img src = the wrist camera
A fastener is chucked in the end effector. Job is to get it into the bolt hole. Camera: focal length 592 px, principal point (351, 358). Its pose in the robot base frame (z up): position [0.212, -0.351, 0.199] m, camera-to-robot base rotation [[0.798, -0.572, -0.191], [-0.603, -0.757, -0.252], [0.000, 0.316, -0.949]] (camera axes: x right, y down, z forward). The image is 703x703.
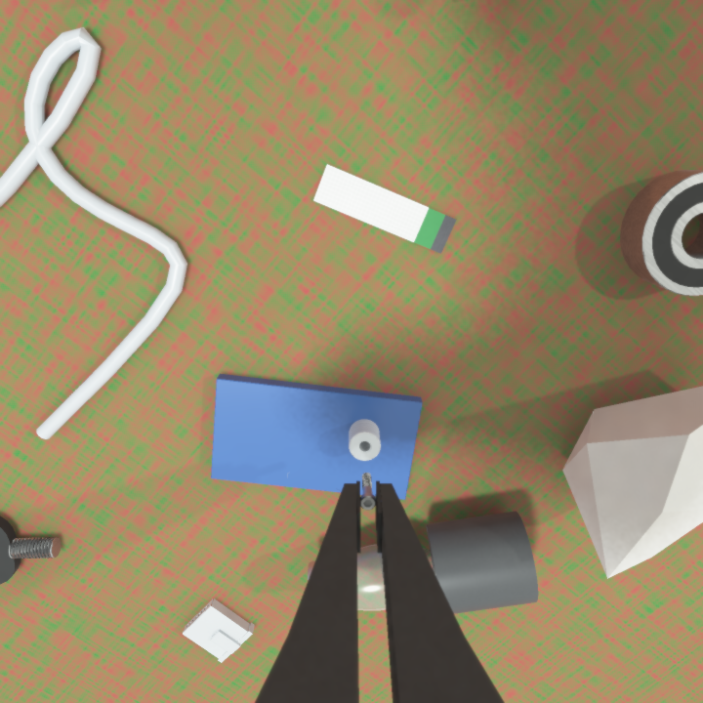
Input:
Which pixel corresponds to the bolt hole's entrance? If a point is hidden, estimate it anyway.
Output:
(364, 447)

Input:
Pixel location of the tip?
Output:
(366, 476)

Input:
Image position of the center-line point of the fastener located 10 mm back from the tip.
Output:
(367, 492)

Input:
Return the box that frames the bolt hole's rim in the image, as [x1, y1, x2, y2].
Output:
[359, 442, 370, 452]

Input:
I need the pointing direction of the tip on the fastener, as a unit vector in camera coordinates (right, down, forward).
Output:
[0.00, -0.29, 0.96]

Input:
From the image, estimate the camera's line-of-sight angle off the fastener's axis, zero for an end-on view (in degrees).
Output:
28.1

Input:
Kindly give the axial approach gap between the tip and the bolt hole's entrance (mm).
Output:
17

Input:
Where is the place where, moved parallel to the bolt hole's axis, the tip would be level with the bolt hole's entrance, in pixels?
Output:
(365, 451)

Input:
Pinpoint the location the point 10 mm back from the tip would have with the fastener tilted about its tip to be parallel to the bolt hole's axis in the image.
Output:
(367, 493)

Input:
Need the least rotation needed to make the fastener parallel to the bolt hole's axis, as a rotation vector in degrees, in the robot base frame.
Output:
[1, -1, 0]

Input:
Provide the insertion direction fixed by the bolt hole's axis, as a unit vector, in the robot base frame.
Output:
[0.00, 0.00, -1.00]

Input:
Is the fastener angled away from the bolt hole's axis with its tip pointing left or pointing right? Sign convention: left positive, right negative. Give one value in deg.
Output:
0.1

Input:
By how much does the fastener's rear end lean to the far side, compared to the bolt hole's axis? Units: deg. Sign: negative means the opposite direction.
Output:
-1.7

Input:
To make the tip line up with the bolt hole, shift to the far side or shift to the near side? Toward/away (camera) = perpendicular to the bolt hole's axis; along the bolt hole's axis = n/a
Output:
near side

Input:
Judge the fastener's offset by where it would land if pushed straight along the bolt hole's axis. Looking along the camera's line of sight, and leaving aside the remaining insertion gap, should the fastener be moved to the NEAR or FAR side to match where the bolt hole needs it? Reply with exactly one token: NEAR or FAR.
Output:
NEAR

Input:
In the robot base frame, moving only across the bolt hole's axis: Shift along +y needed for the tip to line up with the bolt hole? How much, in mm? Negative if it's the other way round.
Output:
1

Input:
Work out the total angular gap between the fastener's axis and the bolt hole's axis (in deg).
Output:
1.7

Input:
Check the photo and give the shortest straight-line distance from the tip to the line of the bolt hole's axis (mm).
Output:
2
